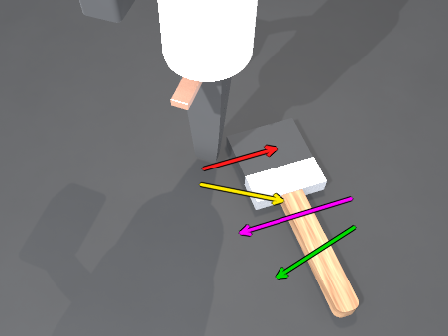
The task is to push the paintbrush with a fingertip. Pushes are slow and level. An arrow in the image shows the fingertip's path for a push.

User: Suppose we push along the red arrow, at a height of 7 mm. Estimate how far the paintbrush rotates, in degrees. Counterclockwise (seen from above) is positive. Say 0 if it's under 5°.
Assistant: -22
